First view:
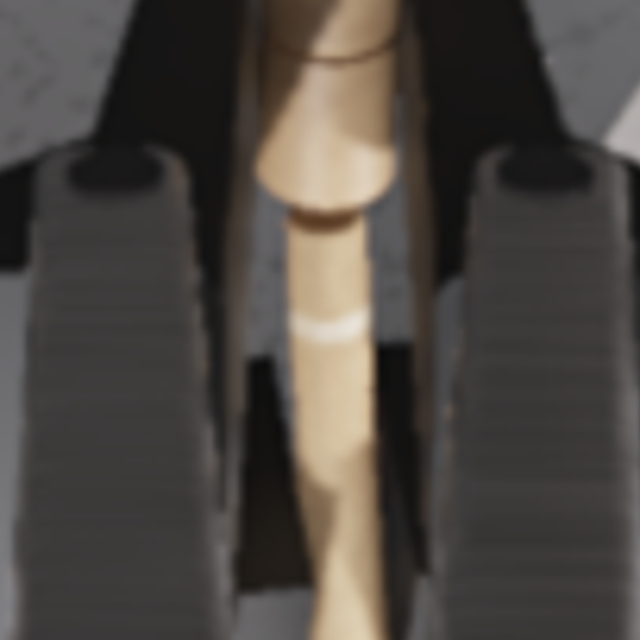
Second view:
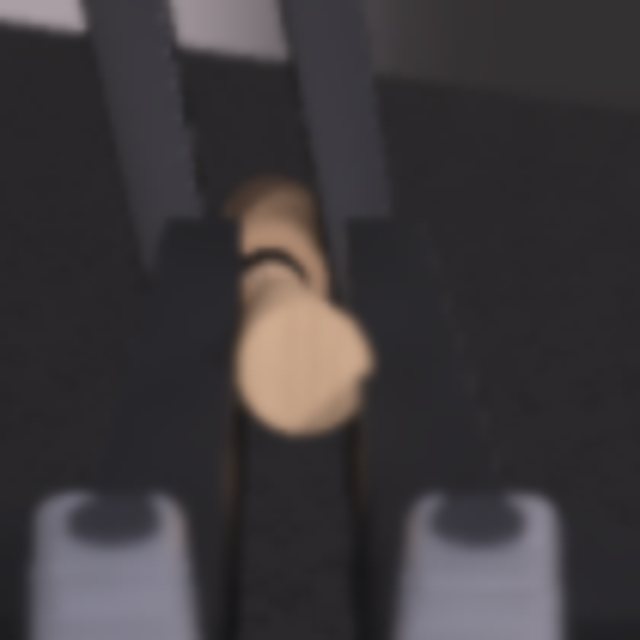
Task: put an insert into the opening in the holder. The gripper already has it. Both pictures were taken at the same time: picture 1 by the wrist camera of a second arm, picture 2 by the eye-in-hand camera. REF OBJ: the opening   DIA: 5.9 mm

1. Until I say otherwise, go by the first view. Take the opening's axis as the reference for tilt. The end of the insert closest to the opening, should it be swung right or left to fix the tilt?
It should be swung right.

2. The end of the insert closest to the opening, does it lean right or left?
It leans left.

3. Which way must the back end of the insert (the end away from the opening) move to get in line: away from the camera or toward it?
Away from the camera

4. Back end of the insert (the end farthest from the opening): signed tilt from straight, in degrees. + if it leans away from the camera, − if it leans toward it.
-7°
